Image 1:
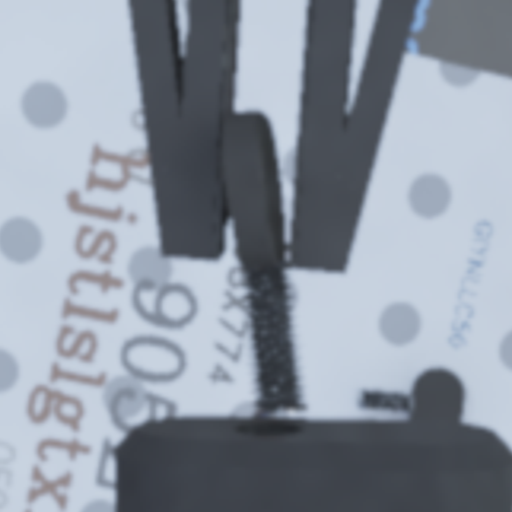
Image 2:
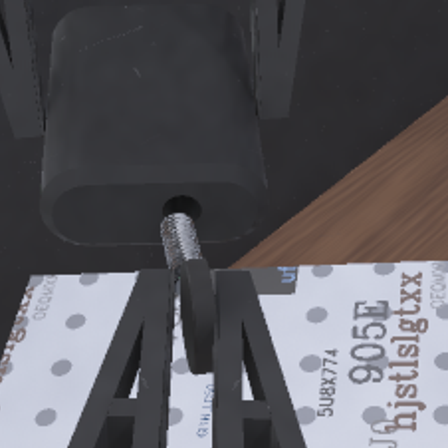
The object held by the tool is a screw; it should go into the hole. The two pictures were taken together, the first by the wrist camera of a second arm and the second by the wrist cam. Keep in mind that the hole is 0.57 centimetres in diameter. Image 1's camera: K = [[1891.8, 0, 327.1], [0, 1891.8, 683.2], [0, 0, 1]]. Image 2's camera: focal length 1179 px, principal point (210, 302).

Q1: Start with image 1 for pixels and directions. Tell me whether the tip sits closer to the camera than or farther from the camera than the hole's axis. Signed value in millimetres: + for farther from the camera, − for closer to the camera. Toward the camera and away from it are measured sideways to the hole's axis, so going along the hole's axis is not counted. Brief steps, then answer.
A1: Image 1: tip at (280, 413), hole at (268, 429)
Image 2: tip at (176, 224), hole at (181, 211)
Let g be the gap along the axis, d the offset away from image 1's camera, and s the offset to the right in image 1
s ≈ 1.0 mm
In image 1 it looks 1.3 mm out along the axis: 0.98 g + 0.18 d = 1.3
In image 2 it looks 1.9 mm out along the axis: 0.62 g + 0.78 d + 0.03 s = 1.9
Solving: g = 1.0 mm, d = 1.6 mm
Answer: 1.6

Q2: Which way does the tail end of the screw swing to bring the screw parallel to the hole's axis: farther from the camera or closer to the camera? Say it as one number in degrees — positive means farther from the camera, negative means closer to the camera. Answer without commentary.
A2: -6

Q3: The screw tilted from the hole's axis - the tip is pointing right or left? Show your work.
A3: Tip at (280, 413)
20 mm back along its center line: (253, 166)
If it were straight, that would be at (281, 165)
The difference has a component of 28.2 px left
At about 12.39 px/mm, that's 28.2 / 12.39 = 2.3 mm
Its tail end leans asin(2.3 / 20) = 7° that way, so its tip points right
Answer: Right
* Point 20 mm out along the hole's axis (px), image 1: (269, 179)
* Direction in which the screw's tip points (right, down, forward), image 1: [0.10, 0.97, 0.21]
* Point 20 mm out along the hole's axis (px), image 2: (187, 304)
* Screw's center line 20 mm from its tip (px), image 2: (200, 327)
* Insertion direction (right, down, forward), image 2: [-0.06, -0.68, 0.73]
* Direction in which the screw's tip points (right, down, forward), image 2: [-0.18, -0.74, 0.65]
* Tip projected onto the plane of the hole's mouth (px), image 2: (176, 220)
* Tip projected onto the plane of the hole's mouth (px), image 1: (280, 425)

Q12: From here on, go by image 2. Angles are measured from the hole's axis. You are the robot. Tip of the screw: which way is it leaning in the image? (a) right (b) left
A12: b

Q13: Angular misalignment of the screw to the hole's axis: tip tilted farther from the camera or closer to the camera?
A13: Closer
